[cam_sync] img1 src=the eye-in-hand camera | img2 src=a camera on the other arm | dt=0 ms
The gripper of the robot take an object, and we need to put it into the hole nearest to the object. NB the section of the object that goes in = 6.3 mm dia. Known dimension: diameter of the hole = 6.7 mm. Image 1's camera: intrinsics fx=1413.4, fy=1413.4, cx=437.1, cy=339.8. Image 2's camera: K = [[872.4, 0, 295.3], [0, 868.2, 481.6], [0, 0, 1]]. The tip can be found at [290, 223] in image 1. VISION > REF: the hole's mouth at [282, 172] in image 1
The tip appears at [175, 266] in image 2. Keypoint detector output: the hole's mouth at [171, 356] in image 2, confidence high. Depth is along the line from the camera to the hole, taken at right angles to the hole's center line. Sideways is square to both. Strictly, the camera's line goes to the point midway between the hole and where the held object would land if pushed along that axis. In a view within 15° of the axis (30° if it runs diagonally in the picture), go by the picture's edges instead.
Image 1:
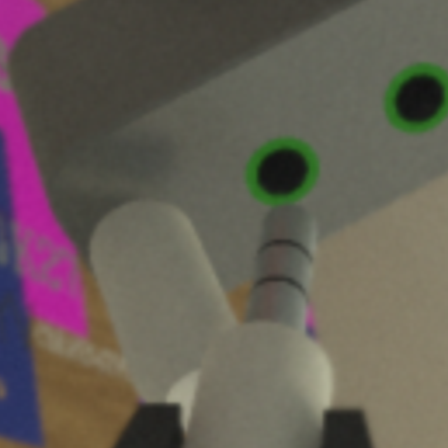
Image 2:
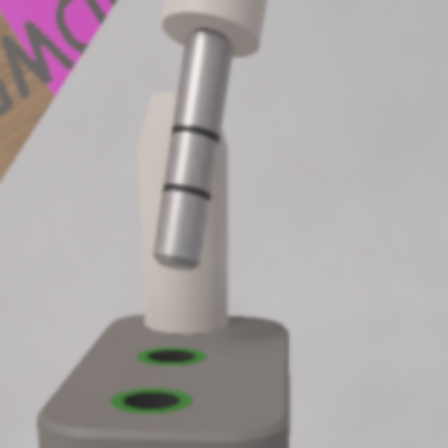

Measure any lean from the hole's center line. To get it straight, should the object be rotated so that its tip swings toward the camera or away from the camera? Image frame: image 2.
Away from the camera
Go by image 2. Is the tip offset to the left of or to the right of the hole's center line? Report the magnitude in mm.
Right, 1 mm
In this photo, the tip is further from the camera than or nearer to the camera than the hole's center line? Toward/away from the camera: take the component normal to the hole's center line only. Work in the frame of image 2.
Further
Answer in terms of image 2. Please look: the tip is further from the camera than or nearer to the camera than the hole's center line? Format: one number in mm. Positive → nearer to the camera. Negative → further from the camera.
-2
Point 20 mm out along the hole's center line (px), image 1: [331, 252]
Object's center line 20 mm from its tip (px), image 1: [275, 319]
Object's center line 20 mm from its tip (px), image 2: [199, 114]
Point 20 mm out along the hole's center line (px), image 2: [168, 202]
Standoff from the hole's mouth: 12 mm
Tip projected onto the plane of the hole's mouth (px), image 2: [177, 352]
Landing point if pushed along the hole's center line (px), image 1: [264, 178]
